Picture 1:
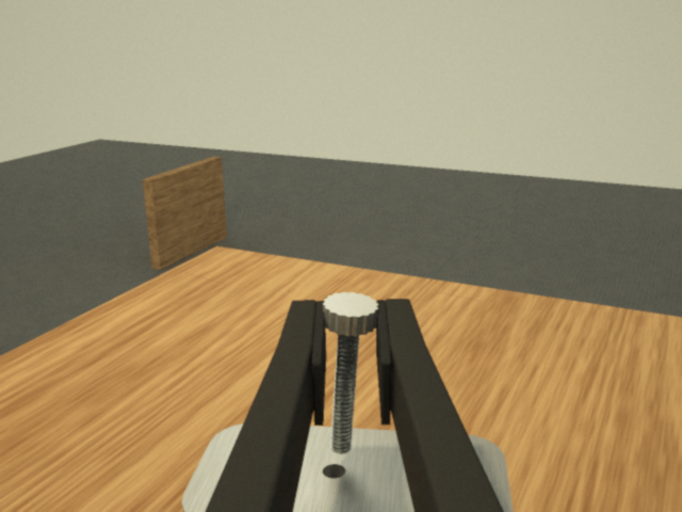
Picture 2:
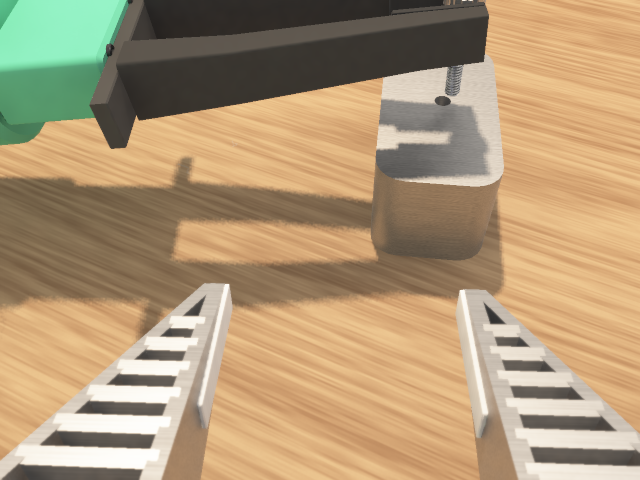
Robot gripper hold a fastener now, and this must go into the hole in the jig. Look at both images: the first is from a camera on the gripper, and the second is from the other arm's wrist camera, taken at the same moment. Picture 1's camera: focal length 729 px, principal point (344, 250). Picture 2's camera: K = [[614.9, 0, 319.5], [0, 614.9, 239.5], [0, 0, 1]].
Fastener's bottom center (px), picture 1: (340, 448)
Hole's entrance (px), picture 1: (334, 471)
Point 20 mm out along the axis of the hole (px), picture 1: (332, 408)
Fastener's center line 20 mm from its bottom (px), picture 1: (344, 387)
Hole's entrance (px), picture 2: (442, 100)
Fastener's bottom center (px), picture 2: (452, 92)
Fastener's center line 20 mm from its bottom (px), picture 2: (457, 50)
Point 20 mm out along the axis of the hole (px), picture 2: (449, 58)
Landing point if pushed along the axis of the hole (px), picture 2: (449, 103)
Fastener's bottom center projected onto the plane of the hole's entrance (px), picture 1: (341, 465)

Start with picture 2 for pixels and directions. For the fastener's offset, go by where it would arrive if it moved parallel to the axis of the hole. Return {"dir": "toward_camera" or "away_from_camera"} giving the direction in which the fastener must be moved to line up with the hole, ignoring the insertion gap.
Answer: {"dir": "away_from_camera"}

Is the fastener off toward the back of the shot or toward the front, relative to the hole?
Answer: Toward the front

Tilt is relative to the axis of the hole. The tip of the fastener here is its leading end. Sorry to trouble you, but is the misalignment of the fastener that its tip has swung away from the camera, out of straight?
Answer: Yes

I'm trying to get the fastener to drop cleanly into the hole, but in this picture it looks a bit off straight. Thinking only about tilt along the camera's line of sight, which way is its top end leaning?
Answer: Toward the camera

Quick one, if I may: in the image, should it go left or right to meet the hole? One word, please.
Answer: left

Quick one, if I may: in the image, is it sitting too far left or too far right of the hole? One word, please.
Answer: right

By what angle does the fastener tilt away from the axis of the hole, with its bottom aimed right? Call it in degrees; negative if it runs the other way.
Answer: 2

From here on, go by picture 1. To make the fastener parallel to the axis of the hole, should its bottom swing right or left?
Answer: Right

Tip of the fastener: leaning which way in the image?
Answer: Left
